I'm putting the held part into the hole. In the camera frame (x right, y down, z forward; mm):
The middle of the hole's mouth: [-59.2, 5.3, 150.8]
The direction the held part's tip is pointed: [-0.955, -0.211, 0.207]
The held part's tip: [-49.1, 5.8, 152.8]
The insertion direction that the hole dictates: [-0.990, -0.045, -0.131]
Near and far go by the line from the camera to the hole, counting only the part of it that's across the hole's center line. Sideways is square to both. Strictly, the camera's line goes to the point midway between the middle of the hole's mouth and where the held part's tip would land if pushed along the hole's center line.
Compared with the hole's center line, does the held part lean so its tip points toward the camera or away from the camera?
Away
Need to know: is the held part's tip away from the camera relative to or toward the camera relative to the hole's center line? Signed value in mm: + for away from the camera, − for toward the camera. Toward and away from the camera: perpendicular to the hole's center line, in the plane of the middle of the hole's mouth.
0.7
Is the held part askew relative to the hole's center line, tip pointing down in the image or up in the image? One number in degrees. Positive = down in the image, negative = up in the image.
-11
